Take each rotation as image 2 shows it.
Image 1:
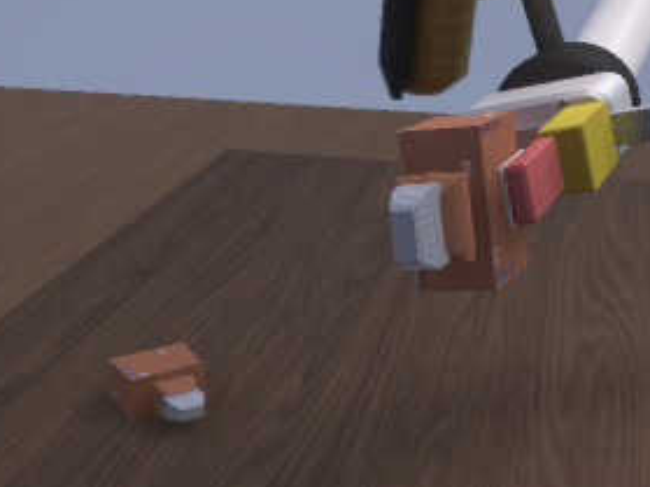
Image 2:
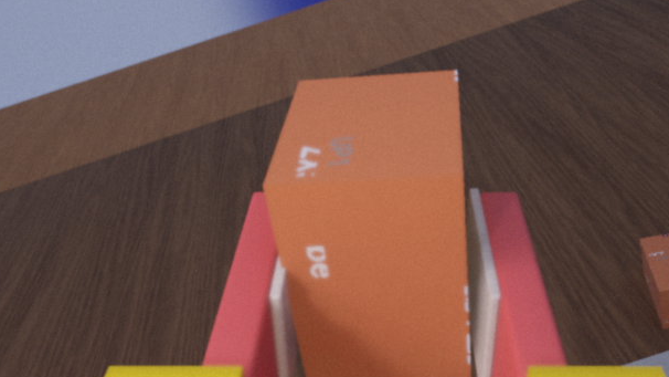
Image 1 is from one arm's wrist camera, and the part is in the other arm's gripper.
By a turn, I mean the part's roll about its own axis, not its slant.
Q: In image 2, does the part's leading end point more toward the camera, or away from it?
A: away

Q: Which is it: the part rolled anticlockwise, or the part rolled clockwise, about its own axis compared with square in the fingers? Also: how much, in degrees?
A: anticlockwise, 5°
